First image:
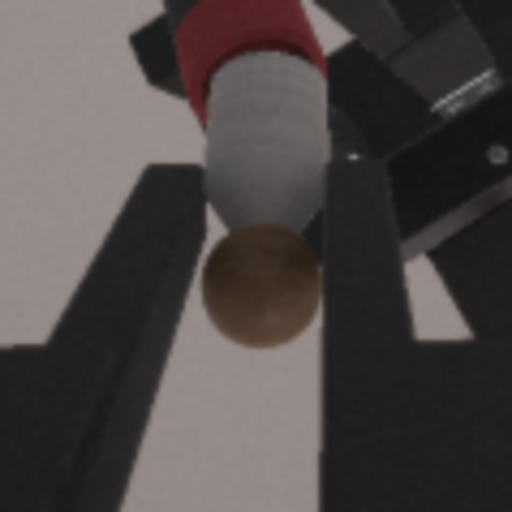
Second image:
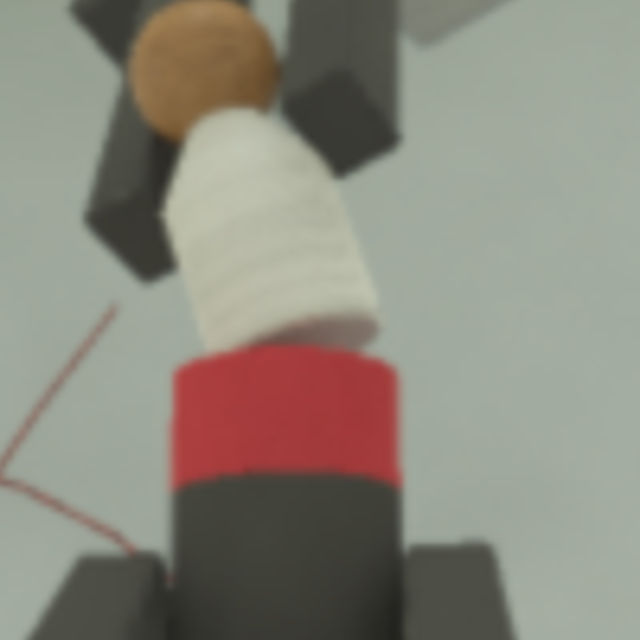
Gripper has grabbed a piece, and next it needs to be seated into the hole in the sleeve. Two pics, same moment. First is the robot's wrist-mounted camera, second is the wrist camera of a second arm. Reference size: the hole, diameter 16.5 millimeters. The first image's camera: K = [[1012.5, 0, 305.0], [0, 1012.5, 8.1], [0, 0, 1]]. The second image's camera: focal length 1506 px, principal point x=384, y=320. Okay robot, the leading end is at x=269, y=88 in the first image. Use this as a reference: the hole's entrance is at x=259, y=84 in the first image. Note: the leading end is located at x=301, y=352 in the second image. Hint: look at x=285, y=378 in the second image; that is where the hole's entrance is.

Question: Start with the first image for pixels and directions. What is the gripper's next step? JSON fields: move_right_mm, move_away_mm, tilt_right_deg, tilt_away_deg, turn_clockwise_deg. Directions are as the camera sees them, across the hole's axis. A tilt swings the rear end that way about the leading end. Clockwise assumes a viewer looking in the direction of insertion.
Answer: {"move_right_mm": -1.1, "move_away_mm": 1.1, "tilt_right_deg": 17, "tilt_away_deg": -5, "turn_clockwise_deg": 0}
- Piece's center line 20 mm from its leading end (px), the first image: x=264, y=211
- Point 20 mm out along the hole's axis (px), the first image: x=295, y=186
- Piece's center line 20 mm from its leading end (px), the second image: x=237, y=163
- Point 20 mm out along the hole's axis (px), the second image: x=284, y=174
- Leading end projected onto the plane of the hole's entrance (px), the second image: x=301, y=380
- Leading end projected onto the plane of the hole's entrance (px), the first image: x=264, y=76
